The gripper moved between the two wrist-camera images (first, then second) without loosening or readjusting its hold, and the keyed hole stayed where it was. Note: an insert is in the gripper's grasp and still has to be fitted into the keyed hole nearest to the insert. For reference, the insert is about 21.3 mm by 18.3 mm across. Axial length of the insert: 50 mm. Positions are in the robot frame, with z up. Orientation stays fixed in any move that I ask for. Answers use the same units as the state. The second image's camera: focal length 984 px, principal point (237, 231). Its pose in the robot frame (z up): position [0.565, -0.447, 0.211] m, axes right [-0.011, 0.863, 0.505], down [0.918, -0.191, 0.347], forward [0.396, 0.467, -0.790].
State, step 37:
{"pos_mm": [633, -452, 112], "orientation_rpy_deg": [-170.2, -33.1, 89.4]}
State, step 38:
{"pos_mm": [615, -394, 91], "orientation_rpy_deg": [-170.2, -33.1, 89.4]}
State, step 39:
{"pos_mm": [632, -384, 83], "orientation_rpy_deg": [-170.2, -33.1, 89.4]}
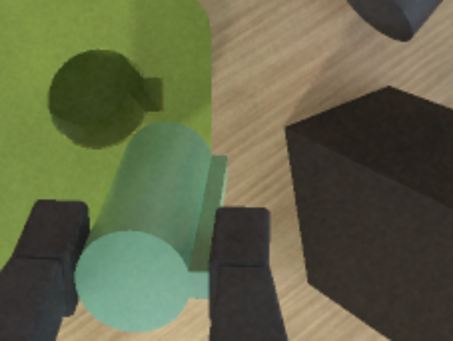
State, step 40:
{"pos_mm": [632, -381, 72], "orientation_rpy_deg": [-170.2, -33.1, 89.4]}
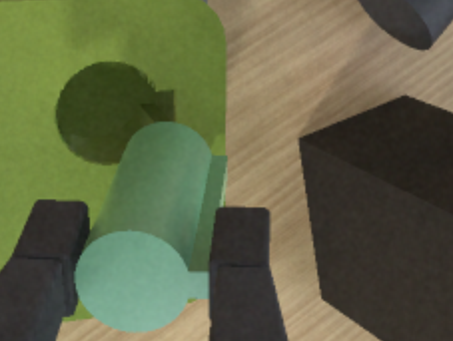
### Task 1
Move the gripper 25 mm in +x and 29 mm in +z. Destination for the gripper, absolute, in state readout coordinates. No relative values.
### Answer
[657, -381, 101]
